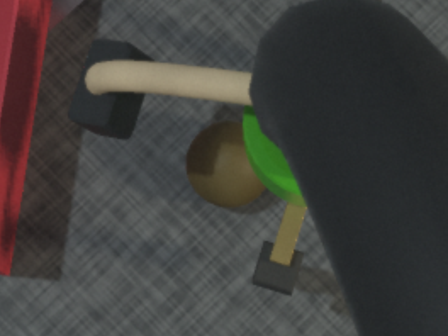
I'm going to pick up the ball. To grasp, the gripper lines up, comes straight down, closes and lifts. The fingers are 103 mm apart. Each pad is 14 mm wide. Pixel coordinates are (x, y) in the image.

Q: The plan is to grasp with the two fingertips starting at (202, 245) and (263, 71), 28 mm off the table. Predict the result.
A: It's held firmly, and lifts cleanly.
